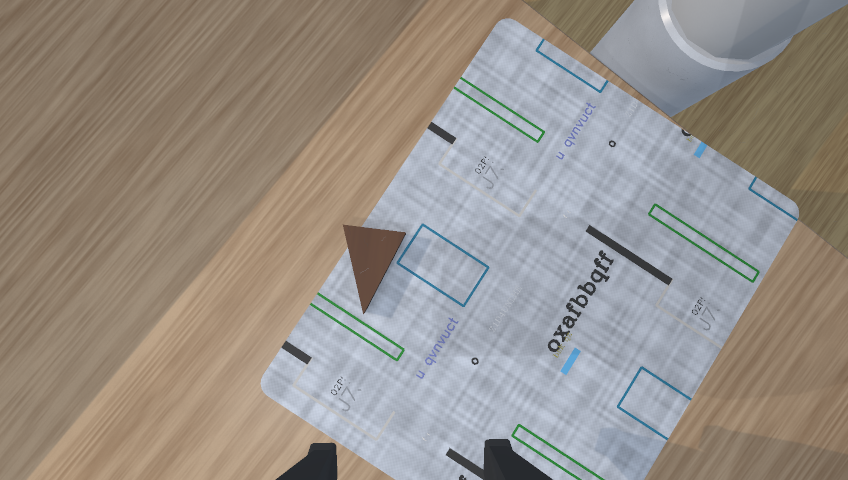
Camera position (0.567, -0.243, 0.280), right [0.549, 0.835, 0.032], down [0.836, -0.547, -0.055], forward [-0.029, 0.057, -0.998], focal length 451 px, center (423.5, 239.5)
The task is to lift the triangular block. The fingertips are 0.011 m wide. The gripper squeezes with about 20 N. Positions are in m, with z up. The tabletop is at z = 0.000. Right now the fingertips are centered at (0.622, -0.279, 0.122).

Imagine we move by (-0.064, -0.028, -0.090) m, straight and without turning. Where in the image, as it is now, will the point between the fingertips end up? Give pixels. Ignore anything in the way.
(301, 317)

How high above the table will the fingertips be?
0.032 m

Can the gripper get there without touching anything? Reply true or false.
true

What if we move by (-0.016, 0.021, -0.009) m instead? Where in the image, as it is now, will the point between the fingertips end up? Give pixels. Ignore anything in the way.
(434, 378)

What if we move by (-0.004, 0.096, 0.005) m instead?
(638, 295)
